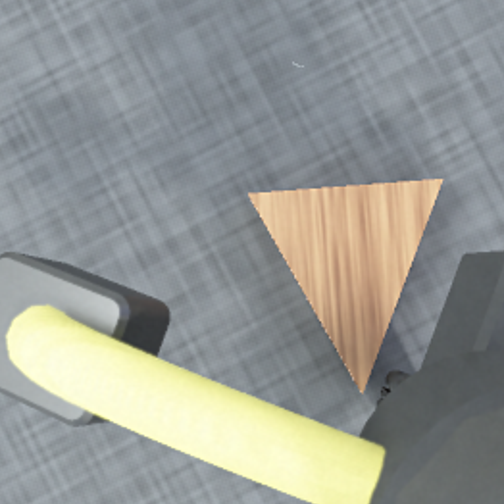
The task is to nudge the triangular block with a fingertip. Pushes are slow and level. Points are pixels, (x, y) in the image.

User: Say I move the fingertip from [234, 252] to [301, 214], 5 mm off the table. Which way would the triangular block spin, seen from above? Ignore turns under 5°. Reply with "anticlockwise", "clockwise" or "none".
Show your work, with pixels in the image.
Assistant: In the image, it goes mostly right.
The center of mass is at [348, 255].
The push's line passes above the center of mass.
Pushing right, above the center of mass, turns it clockwise.
Answer: clockwise
